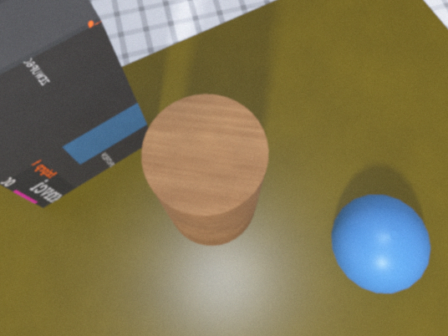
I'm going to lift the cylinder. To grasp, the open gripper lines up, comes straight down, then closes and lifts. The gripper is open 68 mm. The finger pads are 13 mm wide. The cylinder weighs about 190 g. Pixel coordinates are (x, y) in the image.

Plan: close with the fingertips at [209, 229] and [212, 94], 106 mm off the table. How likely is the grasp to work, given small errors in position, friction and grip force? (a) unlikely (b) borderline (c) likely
b
